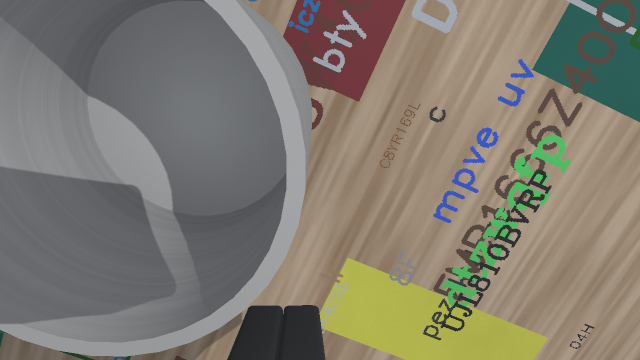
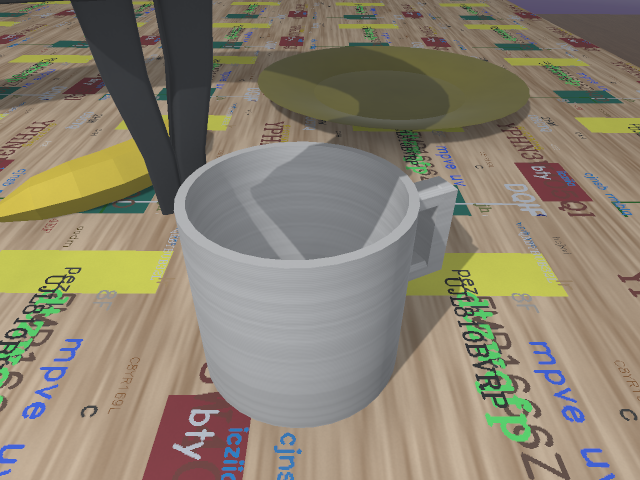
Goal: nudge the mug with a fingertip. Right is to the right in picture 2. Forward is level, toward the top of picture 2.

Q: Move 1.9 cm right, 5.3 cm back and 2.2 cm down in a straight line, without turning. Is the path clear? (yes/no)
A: no
